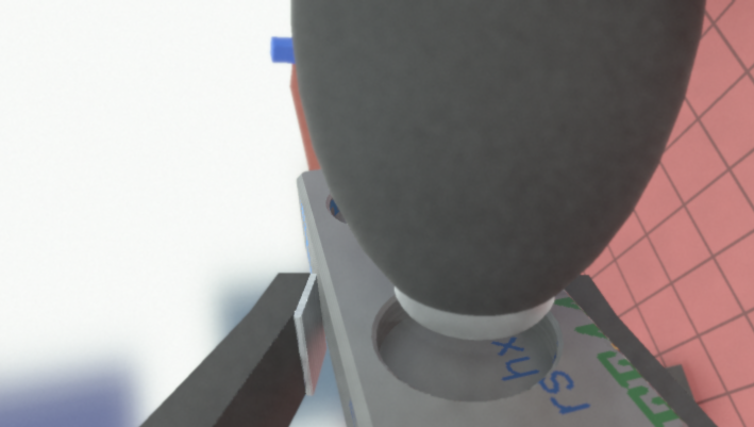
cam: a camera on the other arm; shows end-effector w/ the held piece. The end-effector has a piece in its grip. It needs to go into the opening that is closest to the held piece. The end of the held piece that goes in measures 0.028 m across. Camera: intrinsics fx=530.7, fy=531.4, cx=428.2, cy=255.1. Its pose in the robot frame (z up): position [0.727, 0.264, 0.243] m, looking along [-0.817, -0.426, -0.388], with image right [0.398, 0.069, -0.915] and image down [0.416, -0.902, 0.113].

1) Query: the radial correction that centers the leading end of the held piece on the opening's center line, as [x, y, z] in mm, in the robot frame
[2.9, -0.5, 2.5]
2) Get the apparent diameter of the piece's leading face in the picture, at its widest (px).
152
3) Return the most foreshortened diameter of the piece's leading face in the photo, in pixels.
90
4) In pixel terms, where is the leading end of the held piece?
(473,289)
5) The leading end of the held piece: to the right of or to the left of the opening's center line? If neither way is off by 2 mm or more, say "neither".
neither
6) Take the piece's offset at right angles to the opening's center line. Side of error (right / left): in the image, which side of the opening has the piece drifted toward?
Right
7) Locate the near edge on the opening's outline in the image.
(461,397)
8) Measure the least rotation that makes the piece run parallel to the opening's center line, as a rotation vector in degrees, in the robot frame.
[-1, 0, 0]
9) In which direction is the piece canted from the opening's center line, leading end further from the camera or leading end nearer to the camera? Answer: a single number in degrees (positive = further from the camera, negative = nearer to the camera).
1
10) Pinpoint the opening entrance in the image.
(466,329)
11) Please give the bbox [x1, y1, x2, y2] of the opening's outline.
[376, 278, 557, 397]
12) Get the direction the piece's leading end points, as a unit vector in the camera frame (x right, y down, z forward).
[0.00, 0.84, 0.54]
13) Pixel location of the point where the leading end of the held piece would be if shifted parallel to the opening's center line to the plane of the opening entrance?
(471,316)
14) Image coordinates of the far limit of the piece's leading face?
(475,249)
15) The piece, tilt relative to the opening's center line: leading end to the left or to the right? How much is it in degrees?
0 degrees
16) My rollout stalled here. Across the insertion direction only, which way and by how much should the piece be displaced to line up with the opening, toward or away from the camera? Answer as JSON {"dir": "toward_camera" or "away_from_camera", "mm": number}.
{"dir": "toward_camera", "mm": 3.8}
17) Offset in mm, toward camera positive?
-3.8 mm
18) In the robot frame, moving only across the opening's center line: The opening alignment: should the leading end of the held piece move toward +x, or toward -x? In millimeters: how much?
2.9 mm +x
